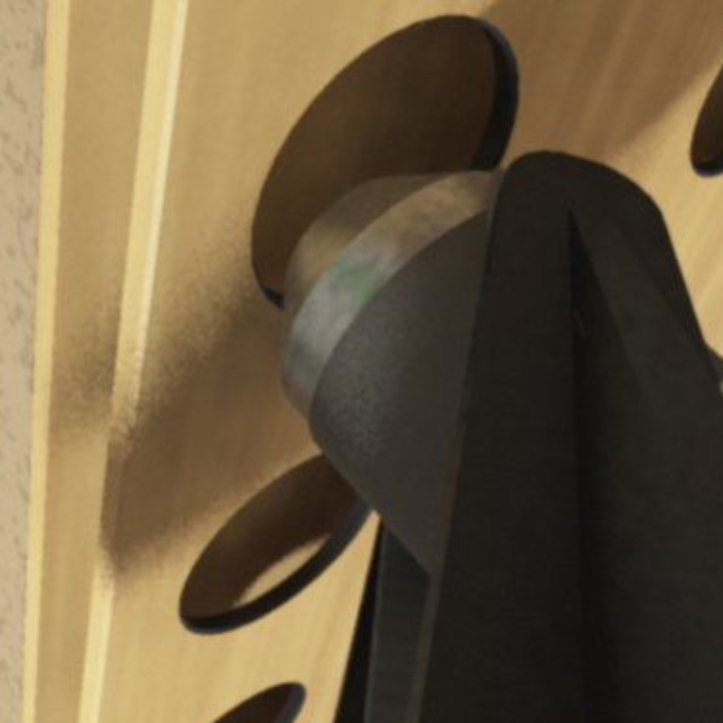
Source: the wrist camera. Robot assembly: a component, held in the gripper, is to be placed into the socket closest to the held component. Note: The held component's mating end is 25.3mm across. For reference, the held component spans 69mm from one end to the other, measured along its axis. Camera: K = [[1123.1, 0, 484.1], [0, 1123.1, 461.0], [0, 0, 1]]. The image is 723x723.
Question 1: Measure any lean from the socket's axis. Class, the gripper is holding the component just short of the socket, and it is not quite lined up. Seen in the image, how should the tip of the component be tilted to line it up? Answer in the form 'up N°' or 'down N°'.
down 2°
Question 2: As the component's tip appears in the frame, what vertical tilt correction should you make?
Tip tilted down
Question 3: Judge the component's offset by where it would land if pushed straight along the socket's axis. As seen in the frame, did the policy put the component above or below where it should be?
Below
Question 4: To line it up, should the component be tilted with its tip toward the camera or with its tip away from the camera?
Tilt it 2° with its tip away from the camera.
